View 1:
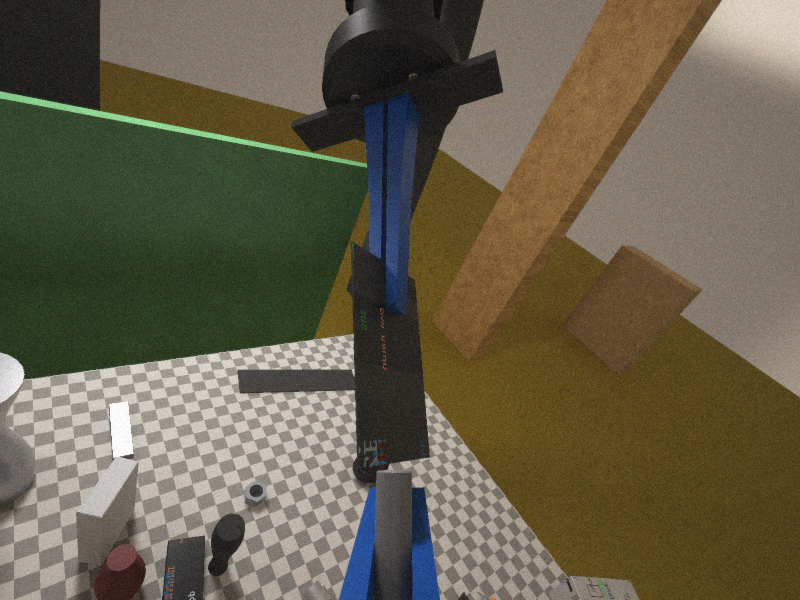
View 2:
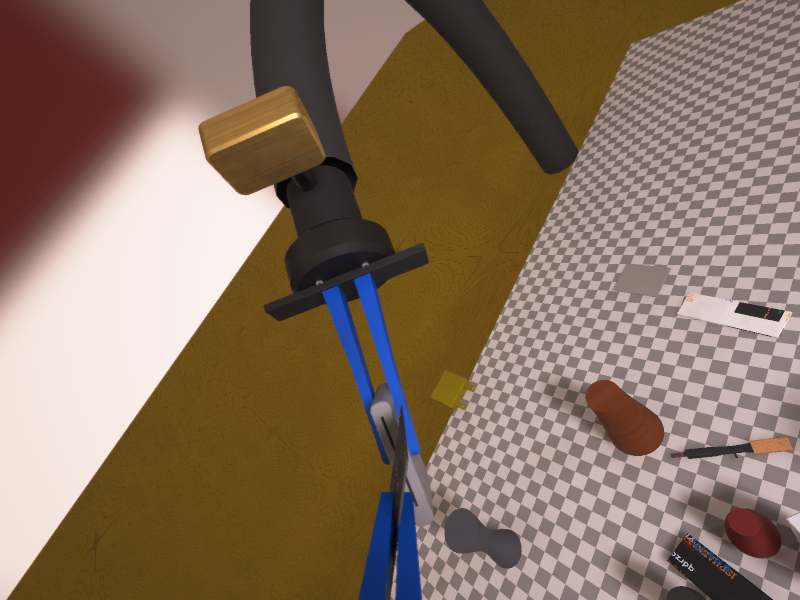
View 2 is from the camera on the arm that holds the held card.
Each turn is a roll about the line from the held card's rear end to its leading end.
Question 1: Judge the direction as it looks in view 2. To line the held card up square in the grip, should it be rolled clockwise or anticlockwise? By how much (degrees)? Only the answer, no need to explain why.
8.2° anticlockwise
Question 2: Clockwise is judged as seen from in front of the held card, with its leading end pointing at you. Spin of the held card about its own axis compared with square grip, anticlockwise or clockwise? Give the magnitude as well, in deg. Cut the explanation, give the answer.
8.2° anticlockwise
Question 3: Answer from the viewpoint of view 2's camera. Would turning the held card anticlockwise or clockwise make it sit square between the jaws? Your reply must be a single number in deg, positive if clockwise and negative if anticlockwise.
-8.2
